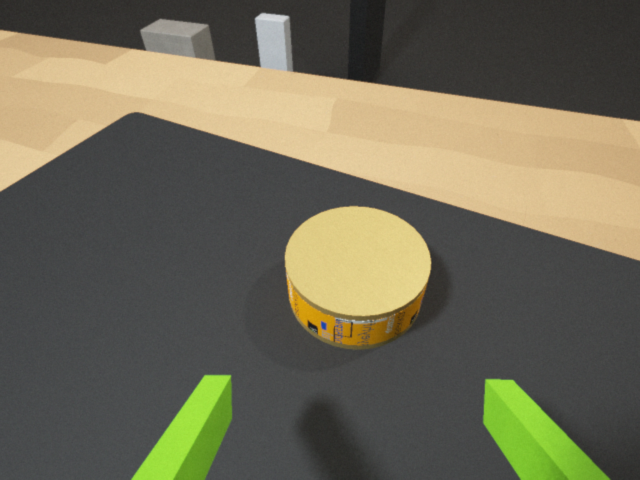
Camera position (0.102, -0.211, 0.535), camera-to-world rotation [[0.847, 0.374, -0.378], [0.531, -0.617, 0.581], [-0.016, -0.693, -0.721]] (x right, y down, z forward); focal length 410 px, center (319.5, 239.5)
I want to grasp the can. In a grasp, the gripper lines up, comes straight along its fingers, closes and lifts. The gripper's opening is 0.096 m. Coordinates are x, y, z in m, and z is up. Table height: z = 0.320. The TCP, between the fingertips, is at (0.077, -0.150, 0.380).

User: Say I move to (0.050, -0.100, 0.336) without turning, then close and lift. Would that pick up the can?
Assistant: No

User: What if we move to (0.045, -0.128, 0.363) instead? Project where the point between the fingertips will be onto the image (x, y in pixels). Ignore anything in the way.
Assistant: (317, 338)

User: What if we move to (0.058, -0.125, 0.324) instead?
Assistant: (342, 384)

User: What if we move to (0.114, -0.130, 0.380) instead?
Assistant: (470, 405)

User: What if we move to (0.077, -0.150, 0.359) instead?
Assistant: (354, 419)
